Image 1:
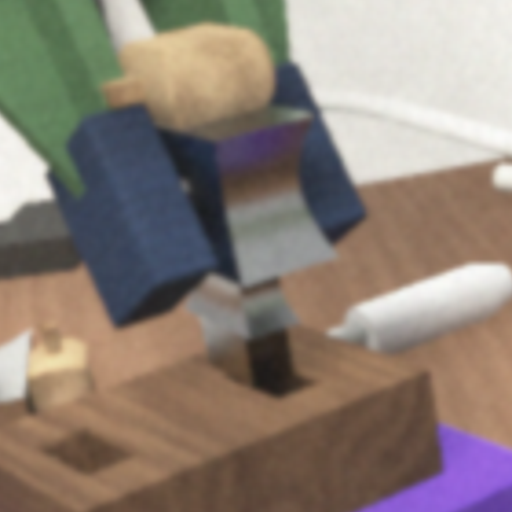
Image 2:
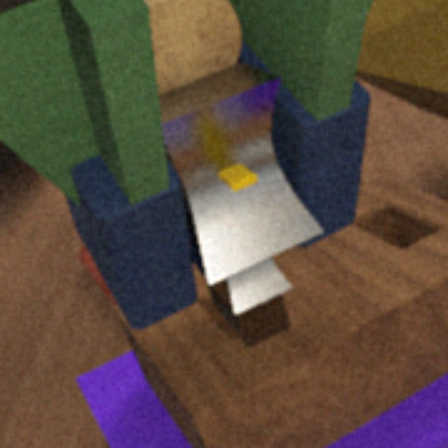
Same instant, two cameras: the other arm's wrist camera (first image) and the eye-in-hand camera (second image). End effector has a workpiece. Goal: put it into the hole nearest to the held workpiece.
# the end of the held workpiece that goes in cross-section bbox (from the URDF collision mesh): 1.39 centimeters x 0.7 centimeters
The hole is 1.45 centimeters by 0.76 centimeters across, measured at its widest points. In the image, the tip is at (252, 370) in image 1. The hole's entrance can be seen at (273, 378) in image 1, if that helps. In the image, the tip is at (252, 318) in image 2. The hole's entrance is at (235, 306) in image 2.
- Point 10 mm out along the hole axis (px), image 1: (261, 313)
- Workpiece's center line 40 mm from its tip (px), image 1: (199, 100)
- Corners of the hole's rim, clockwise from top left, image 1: (226, 376), (268, 359), (322, 380), (279, 397)
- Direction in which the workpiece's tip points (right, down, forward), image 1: [0.12, 0.90, 0.41]
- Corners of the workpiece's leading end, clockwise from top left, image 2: (217, 308), (255, 291), (290, 328), (248, 348)
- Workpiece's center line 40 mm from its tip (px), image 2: (167, 62)
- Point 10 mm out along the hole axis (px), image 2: (216, 251)
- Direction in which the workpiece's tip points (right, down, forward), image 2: [0.27, 0.87, 0.42]
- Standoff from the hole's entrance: 0.2 mm
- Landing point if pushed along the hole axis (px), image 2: (252, 319)
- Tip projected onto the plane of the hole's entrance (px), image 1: (252, 371)
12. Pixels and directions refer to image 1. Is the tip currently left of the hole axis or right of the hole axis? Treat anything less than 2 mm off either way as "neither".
Left
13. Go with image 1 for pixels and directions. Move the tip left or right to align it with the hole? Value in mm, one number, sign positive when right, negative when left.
2.9
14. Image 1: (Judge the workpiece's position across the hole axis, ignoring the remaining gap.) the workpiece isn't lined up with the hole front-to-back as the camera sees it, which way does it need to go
forward, toward the camera
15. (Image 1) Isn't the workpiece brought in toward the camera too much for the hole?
No
